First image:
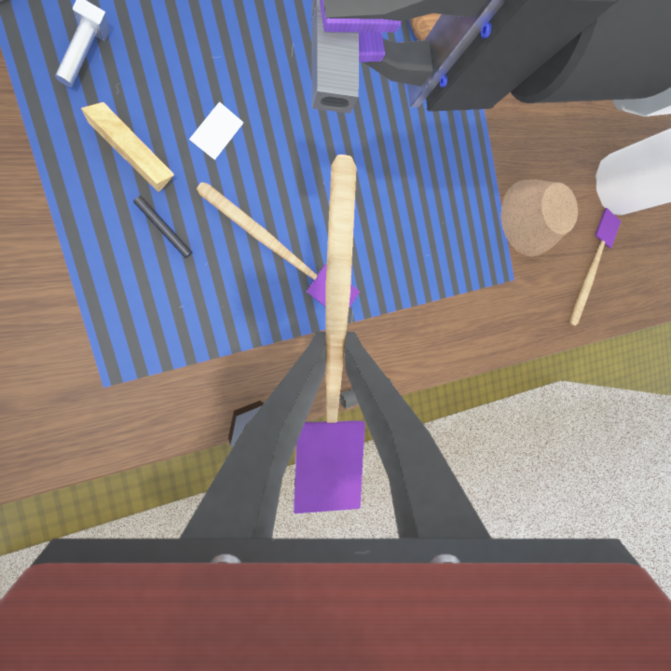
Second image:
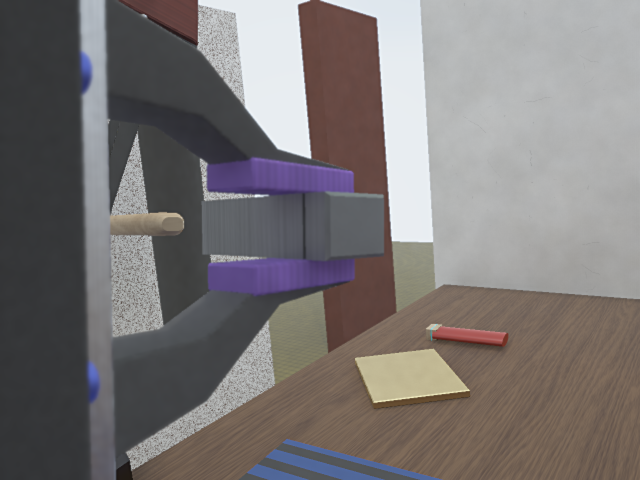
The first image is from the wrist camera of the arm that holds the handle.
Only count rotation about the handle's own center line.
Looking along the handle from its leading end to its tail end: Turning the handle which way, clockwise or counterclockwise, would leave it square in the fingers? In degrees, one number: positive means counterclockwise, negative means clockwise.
-13

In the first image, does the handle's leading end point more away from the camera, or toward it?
Away

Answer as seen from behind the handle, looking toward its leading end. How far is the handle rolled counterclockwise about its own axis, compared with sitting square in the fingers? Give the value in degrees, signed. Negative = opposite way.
-13
